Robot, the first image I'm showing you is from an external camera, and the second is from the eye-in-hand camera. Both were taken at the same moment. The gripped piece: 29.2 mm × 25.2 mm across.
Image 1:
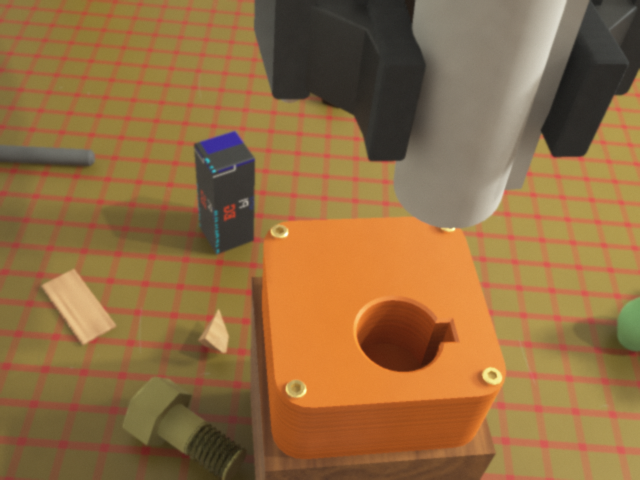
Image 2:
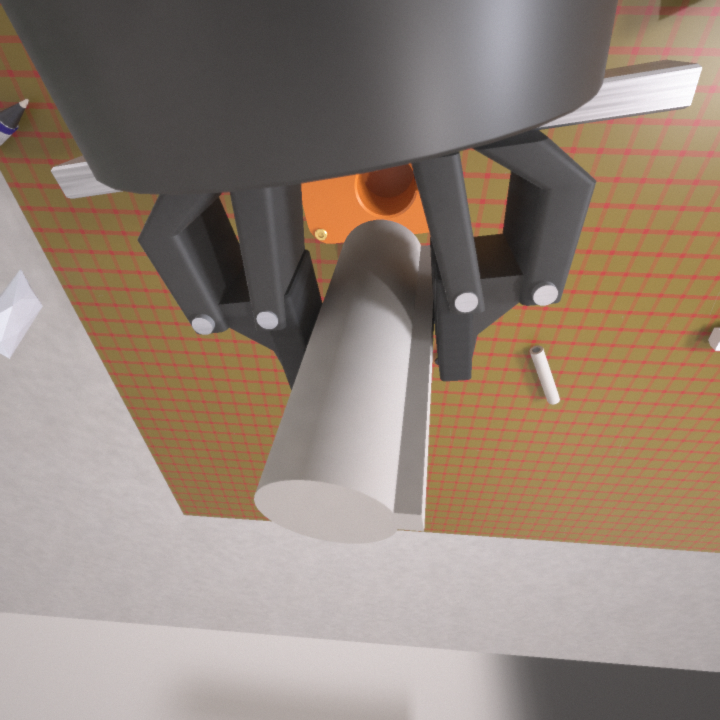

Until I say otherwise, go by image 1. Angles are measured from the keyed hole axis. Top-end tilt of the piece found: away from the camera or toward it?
The top end is tilted 8° toward the camera.
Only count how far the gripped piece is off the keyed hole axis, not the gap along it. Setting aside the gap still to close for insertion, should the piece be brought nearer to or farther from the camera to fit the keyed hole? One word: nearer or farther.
farther
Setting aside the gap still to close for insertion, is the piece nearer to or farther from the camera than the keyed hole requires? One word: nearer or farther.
nearer
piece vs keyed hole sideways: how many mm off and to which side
1 mm, right
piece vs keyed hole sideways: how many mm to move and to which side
1 mm, left
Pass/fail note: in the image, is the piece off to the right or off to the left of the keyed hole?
Off to the right
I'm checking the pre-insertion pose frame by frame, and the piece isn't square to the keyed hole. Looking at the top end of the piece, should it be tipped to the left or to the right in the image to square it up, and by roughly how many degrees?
To the right, about 3°
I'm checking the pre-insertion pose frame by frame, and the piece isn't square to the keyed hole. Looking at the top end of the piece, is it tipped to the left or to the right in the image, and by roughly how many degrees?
To the left, about 3°
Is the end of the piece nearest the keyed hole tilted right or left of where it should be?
right
